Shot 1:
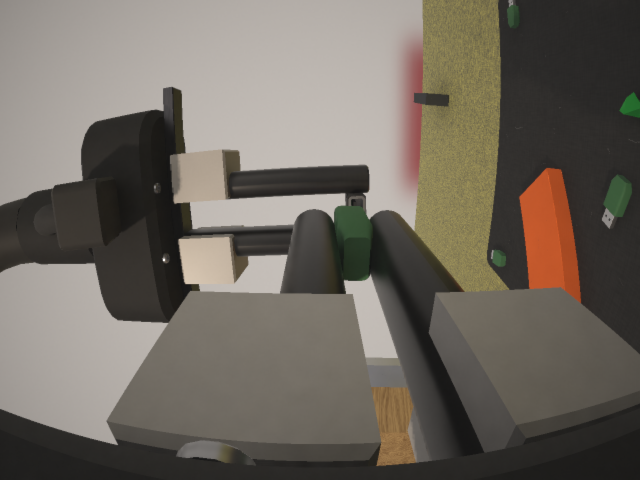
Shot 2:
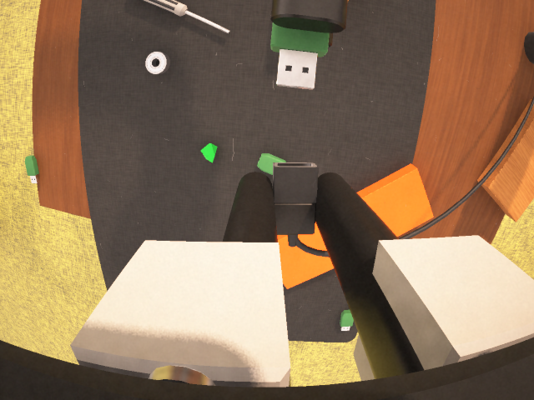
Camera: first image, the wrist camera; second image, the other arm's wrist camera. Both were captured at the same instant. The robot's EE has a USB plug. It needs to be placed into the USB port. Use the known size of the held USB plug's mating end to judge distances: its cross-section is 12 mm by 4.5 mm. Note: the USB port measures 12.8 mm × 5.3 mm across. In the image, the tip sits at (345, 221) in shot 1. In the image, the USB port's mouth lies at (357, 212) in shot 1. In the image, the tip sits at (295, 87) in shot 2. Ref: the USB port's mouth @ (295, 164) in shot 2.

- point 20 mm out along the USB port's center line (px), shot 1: (361, 220)
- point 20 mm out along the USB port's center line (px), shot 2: (296, 108)
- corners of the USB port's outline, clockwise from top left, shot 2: (276, 163), (311, 163), (314, 166), (277, 166)
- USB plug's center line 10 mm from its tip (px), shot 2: (297, 57)
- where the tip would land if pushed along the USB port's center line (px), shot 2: (293, 168)
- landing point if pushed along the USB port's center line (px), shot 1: (342, 210)
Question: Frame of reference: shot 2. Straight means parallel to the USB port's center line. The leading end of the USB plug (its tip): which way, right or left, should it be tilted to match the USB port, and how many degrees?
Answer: Right, 5°
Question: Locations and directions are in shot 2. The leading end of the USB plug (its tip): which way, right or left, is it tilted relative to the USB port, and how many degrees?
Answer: Left, 5°
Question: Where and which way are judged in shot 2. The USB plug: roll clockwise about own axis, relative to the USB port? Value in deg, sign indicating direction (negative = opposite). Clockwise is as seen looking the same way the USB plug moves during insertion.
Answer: 3
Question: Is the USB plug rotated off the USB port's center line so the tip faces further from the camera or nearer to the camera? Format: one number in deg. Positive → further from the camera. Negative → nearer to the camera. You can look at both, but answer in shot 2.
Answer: -2
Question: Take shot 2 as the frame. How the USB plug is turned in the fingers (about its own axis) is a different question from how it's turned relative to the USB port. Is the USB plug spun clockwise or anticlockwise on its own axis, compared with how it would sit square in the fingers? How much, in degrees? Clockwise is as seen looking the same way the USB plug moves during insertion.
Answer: 0°
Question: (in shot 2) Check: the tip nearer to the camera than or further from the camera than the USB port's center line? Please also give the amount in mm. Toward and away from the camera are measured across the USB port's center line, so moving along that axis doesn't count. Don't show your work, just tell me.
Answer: nearer, 6.7 mm
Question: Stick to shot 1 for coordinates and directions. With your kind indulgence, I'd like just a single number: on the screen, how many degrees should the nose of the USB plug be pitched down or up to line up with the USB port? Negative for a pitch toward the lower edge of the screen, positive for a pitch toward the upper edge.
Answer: -5°
